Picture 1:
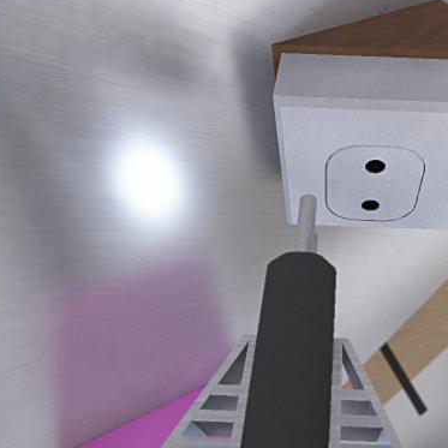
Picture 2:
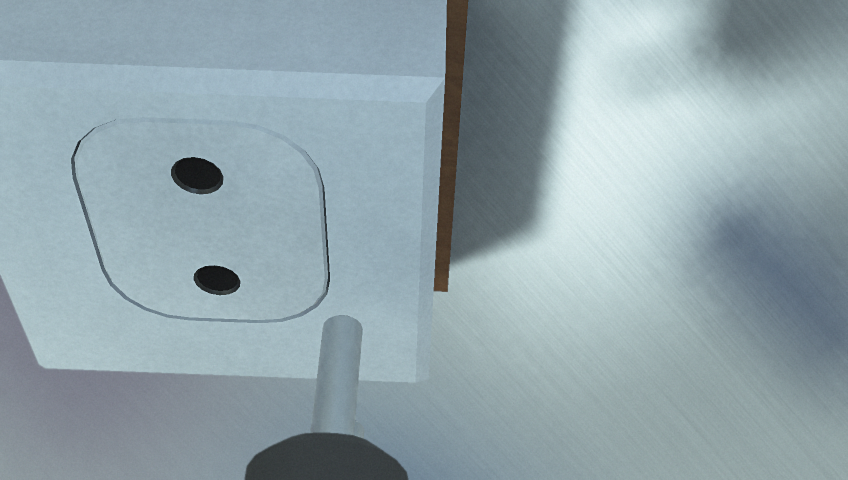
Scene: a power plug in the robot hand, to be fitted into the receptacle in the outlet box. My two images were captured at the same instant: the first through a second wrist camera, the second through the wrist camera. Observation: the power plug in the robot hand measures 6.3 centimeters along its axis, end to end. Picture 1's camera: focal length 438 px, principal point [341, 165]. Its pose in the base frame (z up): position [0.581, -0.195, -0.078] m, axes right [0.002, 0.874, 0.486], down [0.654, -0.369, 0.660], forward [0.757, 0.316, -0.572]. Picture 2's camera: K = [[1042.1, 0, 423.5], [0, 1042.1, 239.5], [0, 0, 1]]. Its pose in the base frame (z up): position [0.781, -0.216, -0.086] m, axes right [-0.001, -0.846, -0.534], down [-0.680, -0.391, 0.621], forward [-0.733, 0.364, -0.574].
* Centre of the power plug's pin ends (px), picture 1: [309, 217]
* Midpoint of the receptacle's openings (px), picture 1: [372, 187]
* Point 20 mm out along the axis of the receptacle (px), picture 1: [374, 243]
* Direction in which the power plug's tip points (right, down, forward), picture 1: [0.03, -0.79, 0.62]
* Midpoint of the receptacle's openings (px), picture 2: [207, 231]
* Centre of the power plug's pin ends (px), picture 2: [345, 378]
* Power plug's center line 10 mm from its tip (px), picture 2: [338, 450]
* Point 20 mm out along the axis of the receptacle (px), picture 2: [177, 365]
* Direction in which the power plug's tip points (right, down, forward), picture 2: [0.02, -0.70, 0.71]
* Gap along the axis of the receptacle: 1.66 cm
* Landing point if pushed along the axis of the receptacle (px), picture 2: [355, 269]
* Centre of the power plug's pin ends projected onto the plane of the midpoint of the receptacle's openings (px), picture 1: [314, 171]
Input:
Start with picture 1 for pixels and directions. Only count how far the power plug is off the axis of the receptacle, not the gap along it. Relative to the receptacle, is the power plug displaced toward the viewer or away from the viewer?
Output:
Toward the viewer
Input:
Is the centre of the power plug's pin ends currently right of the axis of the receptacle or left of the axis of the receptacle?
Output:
Left
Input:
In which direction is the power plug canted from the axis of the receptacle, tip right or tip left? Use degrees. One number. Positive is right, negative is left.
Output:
0
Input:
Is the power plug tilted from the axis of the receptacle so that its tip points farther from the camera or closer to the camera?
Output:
Closer
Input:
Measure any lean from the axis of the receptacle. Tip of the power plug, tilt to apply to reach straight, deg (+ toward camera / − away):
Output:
-4°
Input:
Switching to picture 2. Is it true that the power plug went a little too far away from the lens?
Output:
Yes
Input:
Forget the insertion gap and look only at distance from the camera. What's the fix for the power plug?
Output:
Move it toward the camera.
